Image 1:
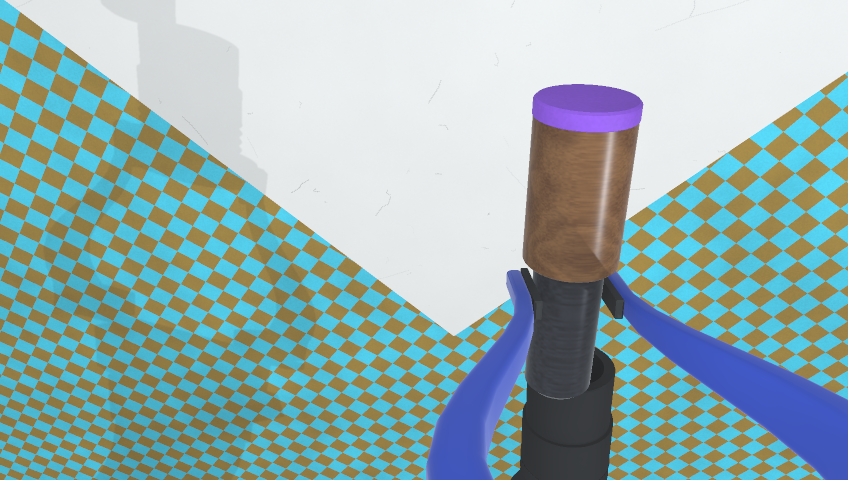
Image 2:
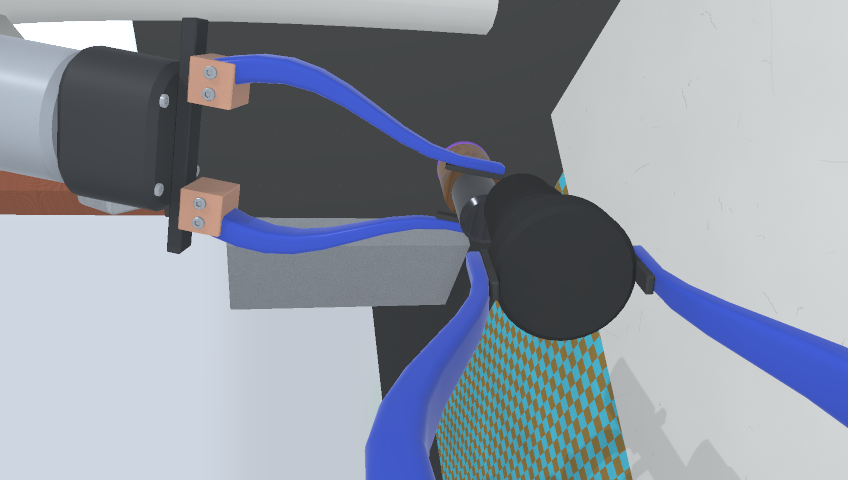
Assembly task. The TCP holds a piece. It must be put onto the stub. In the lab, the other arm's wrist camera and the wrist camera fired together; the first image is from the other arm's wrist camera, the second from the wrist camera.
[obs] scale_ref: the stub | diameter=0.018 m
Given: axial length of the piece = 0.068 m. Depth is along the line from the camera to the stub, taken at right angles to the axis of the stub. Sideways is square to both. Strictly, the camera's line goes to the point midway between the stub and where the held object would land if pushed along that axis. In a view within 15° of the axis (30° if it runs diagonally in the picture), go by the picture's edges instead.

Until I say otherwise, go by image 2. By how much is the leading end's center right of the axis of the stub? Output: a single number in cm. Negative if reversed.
1.24
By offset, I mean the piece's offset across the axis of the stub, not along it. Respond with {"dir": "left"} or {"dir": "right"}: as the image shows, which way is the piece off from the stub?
{"dir": "right"}
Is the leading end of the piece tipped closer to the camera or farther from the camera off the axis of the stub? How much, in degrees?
Farther, 2°
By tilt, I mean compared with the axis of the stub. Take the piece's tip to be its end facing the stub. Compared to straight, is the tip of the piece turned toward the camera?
No
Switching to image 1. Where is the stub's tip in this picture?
[556, 383]
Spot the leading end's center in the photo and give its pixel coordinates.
[571, 364]
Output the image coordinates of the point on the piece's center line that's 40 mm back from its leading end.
[563, 465]
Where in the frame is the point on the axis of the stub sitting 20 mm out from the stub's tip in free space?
[550, 437]
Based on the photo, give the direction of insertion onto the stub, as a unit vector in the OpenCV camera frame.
[0.00, -0.89, -0.46]
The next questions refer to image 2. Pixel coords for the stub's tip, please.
[485, 220]
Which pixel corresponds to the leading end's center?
[520, 209]
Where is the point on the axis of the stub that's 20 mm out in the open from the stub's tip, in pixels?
[493, 239]
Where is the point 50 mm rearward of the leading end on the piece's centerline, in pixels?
[551, 254]
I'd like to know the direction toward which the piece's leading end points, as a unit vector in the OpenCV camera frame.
[-0.04, -0.29, 0.96]
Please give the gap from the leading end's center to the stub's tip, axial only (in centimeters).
0.19 cm
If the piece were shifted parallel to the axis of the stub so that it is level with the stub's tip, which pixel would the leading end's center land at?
[519, 207]
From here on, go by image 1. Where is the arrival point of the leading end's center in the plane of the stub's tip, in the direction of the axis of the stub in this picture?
[571, 359]
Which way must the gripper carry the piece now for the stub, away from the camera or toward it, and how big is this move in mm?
Toward the camera, 12.0 mm.
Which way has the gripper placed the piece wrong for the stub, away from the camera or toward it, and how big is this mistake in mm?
Away from the camera, 12.0 mm.
